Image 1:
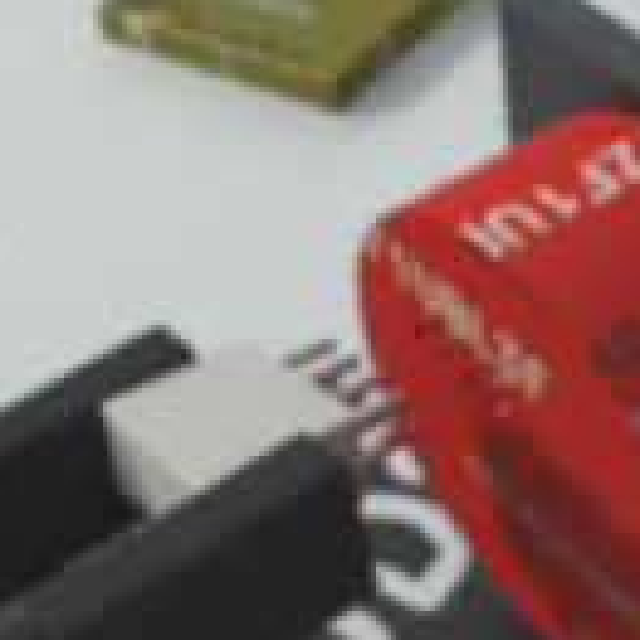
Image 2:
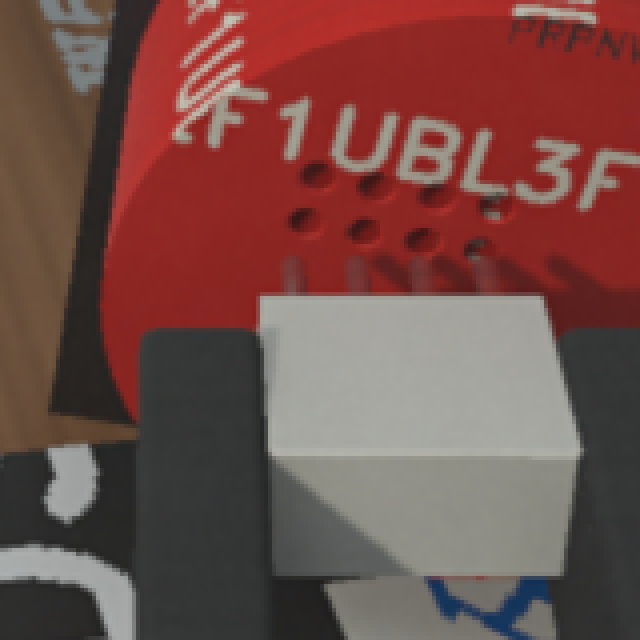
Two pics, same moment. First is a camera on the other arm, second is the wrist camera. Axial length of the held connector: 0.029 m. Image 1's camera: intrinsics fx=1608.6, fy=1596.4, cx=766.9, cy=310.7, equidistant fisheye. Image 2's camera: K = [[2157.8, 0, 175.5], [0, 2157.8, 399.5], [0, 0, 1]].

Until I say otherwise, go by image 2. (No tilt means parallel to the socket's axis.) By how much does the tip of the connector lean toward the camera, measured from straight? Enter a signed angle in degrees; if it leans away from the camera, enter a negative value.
-9°
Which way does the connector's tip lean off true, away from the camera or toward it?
Away
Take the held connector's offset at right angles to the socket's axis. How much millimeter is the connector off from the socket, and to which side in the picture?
1.1 mm to the left
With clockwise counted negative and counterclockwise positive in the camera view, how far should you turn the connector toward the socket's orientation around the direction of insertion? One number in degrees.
-9°
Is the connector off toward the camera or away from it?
toward
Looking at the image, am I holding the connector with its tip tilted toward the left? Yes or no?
Yes
